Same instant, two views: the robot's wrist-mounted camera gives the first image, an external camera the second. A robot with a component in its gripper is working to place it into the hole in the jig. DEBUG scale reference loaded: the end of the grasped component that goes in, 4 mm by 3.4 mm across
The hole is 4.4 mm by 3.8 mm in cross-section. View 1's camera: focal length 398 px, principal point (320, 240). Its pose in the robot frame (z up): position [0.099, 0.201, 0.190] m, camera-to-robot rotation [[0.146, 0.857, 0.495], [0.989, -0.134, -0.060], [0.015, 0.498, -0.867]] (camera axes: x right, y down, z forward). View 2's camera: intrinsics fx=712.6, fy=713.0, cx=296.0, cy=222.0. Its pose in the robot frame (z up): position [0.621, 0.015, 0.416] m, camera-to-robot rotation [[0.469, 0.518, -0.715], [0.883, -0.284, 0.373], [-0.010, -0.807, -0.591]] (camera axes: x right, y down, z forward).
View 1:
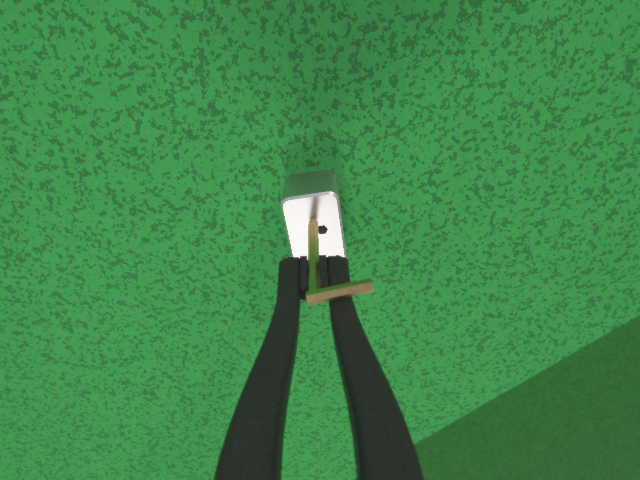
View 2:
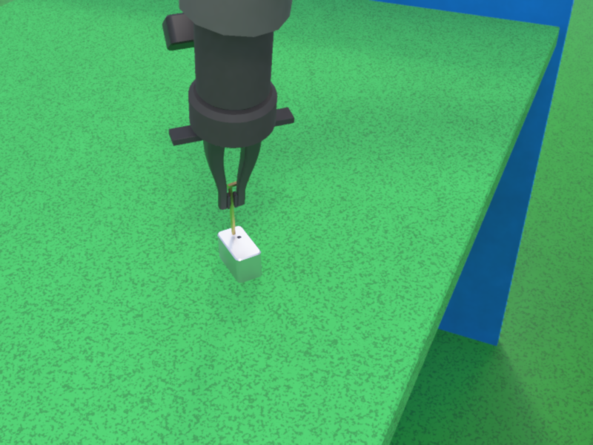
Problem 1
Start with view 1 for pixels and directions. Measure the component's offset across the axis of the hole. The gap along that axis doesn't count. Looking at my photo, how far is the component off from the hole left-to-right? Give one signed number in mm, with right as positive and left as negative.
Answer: -4 mm

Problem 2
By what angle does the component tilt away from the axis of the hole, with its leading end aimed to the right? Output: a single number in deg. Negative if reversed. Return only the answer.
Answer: 0

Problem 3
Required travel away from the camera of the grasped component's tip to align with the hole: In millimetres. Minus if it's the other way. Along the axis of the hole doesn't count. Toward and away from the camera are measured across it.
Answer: +4

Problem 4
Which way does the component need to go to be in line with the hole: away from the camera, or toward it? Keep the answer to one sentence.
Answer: It needs to go away from the camera.

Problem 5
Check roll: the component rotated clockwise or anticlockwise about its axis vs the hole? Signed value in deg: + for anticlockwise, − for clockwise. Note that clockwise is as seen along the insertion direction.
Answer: +5

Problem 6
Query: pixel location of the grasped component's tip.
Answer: (313, 222)

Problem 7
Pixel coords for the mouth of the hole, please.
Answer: (322, 229)

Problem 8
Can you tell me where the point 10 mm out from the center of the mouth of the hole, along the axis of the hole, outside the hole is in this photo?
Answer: (322, 242)

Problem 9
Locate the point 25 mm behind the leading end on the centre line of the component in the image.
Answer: (313, 255)

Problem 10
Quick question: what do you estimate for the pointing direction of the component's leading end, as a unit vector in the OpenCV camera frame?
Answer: [-0.02, -0.48, 0.88]

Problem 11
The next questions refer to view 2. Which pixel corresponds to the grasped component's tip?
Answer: (233, 234)

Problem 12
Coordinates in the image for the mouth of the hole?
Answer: (239, 237)

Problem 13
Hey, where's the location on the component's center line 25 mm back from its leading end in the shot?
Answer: (231, 209)

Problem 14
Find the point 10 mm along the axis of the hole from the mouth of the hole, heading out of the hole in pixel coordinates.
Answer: (238, 227)

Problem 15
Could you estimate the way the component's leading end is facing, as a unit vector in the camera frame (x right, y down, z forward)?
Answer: [0.01, 0.82, 0.57]

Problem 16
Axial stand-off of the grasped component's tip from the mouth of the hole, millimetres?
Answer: 1 mm

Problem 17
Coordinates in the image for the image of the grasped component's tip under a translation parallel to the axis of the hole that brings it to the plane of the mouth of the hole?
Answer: (233, 235)

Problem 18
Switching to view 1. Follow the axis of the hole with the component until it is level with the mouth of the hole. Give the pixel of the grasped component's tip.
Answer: (313, 221)

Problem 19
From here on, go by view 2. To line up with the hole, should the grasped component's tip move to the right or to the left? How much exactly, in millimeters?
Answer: 4 mm right
